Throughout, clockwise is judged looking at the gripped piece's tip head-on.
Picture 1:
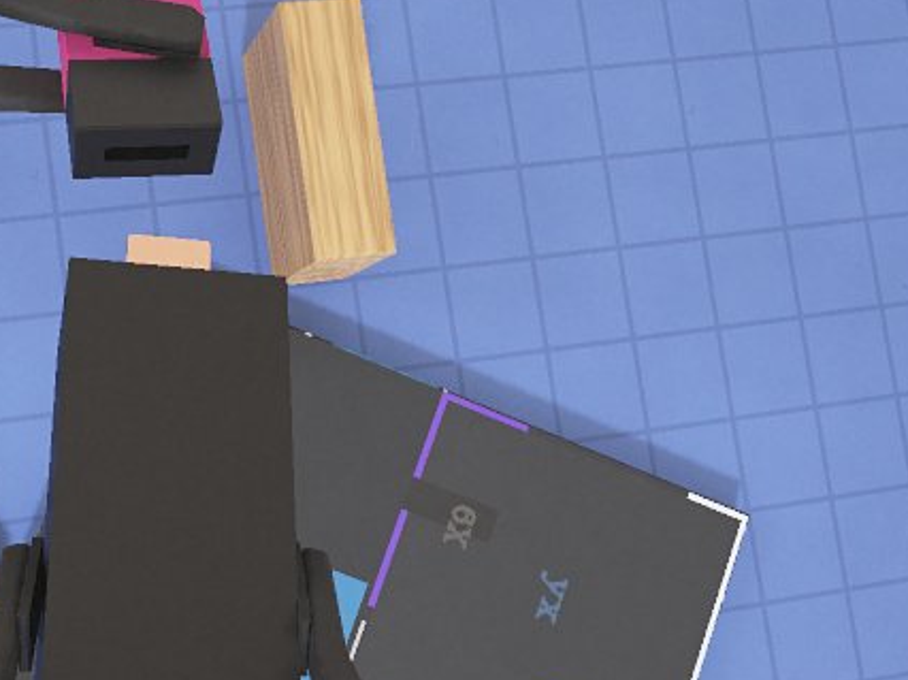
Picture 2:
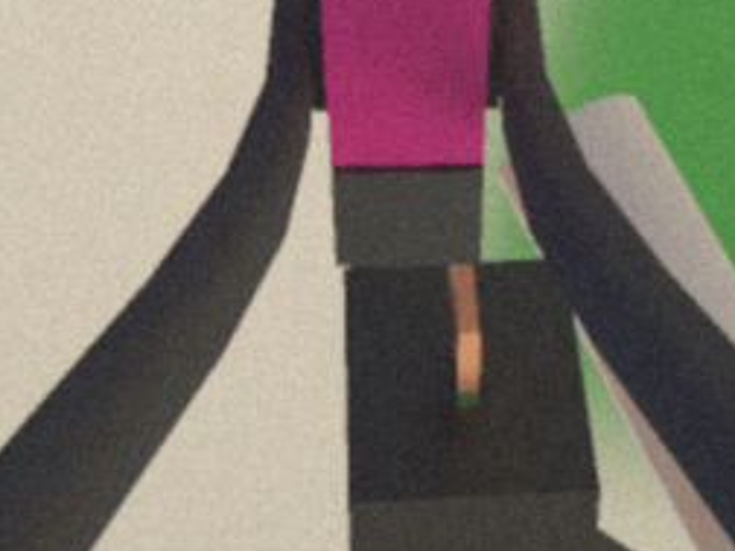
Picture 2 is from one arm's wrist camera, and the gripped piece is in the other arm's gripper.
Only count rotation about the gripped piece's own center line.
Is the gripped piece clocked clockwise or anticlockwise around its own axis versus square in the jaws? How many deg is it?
7° anticlockwise
